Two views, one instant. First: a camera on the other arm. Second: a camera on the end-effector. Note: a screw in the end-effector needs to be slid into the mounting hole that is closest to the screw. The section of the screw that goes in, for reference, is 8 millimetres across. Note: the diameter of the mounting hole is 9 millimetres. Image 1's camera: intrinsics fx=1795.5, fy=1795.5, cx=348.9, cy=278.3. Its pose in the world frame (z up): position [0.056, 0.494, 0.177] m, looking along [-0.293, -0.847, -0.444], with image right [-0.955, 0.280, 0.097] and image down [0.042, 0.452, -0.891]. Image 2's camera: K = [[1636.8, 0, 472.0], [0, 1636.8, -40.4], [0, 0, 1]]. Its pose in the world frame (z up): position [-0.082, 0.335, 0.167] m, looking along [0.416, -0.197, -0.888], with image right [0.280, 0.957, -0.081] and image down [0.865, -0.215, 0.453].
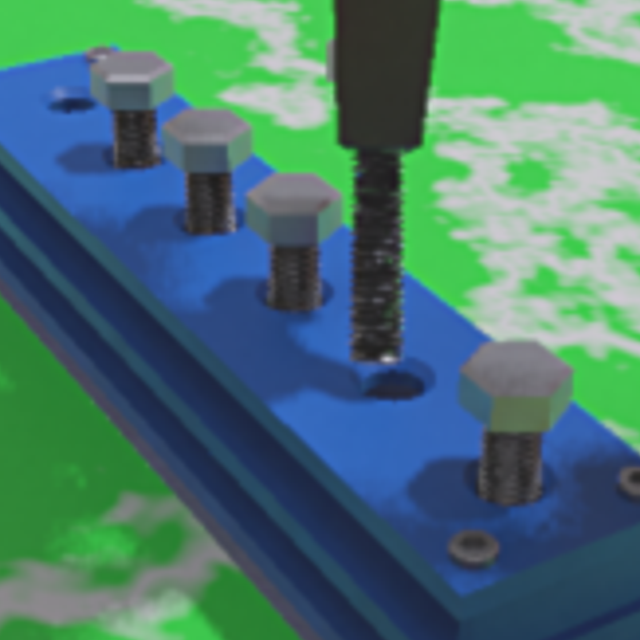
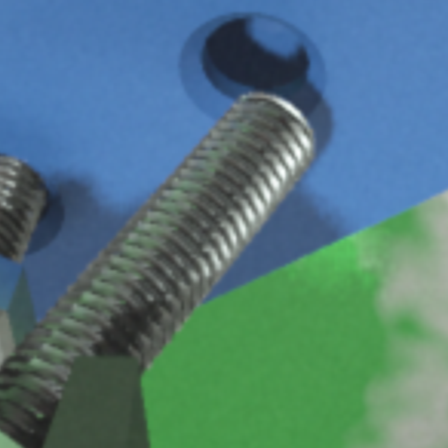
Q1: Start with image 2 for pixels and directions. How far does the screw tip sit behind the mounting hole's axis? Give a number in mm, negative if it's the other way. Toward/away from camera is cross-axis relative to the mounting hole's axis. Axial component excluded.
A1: 1.9
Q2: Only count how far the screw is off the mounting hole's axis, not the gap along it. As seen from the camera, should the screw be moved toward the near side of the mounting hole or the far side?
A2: near
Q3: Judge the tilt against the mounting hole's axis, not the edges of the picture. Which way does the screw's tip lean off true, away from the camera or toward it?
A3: Toward
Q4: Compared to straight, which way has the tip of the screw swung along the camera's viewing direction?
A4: Toward the camera
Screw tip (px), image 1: (376, 359)
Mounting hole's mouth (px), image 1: (393, 377)
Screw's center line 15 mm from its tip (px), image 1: (377, 252)
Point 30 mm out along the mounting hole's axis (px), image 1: (398, 186)
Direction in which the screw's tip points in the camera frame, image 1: [-0.01, 0.99, 0.14]
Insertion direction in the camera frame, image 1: [-0.01, 0.87, 0.49]
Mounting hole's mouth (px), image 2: (252, 73)
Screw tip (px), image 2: (275, 130)
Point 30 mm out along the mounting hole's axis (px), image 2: (189, 339)
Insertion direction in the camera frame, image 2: [0.03, -0.53, 0.85]
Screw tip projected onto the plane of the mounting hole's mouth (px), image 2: (281, 98)
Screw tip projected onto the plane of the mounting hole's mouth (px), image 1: (375, 386)
